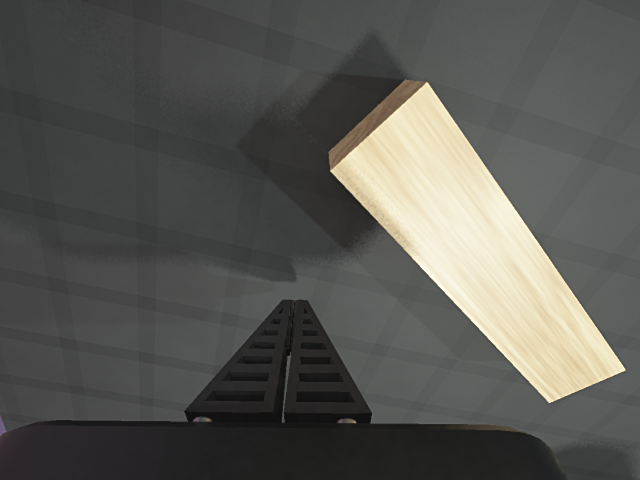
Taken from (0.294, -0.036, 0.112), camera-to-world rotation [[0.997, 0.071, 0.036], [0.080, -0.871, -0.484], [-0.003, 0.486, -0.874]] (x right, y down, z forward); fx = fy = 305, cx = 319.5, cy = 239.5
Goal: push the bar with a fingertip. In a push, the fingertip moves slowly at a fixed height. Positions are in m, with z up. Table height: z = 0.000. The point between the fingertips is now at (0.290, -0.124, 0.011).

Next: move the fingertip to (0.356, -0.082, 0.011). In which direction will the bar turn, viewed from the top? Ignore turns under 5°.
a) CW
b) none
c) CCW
a

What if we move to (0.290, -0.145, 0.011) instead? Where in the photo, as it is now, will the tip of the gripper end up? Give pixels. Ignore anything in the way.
(293, 338)

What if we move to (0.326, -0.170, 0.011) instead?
(361, 378)
